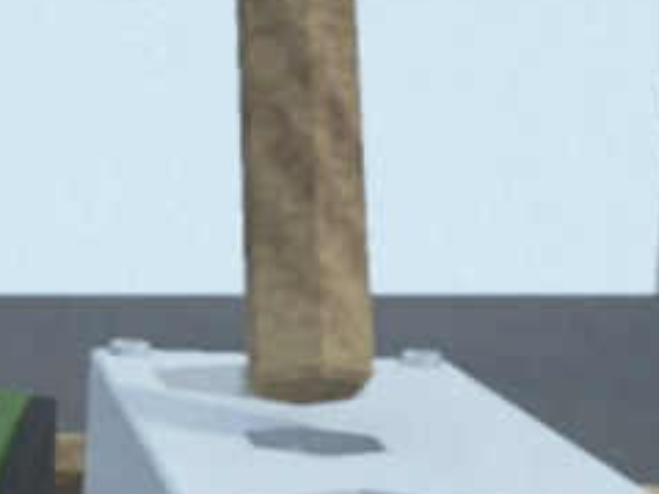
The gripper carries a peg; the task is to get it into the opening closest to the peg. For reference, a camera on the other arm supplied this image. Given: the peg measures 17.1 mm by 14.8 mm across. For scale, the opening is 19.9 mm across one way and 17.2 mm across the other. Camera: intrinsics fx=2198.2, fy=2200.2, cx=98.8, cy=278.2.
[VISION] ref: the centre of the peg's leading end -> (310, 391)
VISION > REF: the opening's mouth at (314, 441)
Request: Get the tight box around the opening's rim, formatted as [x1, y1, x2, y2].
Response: [242, 427, 388, 456]

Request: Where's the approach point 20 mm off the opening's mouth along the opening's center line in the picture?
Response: (324, 284)

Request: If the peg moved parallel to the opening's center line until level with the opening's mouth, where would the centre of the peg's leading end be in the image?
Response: (307, 436)

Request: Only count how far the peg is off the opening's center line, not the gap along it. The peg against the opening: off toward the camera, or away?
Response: away

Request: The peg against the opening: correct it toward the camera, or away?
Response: toward the camera

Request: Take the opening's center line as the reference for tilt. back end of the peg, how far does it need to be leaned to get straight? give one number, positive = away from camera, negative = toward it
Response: -25°

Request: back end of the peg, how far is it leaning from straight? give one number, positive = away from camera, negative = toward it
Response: +25°

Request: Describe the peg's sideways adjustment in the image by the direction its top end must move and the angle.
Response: Right, 6°

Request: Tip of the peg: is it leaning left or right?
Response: Right.
